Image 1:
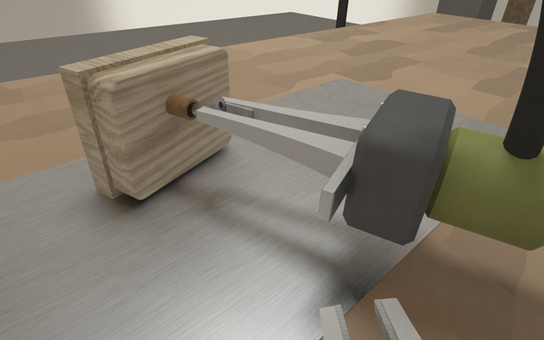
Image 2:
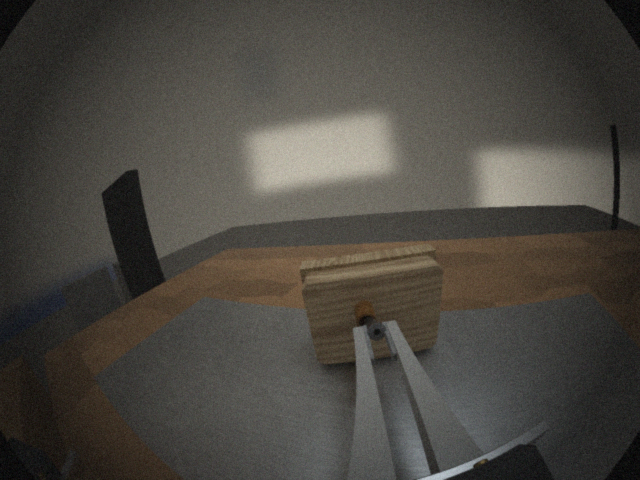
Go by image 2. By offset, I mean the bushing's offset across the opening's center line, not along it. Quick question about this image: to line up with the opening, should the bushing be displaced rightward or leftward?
It should be displaced leftward.
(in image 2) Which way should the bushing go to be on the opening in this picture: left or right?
left
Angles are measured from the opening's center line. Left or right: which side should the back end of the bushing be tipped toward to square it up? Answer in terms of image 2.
Left
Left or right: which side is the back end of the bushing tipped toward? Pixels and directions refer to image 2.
Right
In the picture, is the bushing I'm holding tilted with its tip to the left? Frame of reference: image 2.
Yes
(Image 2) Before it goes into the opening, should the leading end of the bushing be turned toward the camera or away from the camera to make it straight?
toward
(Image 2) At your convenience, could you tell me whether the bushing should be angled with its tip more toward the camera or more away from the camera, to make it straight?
Toward
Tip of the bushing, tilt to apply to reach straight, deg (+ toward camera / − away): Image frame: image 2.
19°
